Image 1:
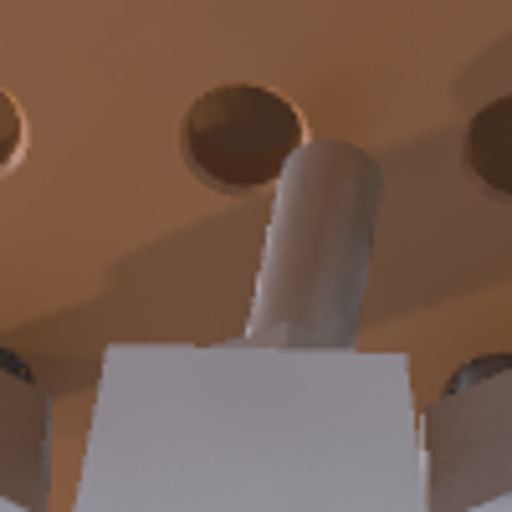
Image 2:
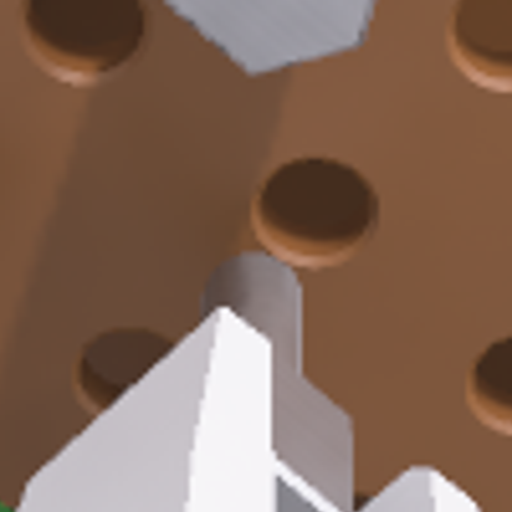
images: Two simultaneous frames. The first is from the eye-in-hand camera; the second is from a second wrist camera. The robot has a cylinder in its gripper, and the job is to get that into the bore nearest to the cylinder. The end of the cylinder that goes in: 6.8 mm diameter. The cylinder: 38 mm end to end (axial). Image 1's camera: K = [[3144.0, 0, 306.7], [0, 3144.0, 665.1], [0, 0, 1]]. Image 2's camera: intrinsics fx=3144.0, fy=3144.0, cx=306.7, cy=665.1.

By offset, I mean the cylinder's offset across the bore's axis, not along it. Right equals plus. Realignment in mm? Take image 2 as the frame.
4.1 mm
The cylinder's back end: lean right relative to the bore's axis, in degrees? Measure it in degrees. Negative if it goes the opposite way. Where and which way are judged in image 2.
0
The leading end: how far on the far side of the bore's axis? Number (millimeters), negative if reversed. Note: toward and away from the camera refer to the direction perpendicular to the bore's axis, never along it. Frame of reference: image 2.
4.3
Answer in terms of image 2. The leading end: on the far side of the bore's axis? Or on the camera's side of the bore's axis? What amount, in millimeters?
Far side, 4.3 mm
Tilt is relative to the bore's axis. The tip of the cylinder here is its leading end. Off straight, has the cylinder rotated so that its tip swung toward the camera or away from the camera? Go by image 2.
Away from the camera
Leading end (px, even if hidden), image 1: [333, 175]
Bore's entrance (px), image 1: [244, 140]
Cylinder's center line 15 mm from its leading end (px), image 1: [304, 318]
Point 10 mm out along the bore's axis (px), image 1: [241, 219]
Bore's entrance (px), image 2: [315, 212]
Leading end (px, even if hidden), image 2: [253, 295]
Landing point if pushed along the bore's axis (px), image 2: [254, 265]
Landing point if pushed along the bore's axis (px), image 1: [333, 145]
